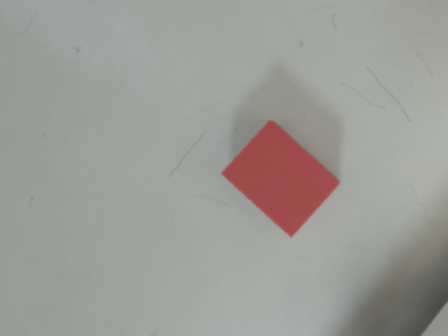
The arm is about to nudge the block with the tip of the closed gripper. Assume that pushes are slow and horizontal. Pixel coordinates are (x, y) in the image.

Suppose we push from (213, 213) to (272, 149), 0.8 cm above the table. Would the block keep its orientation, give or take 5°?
No.
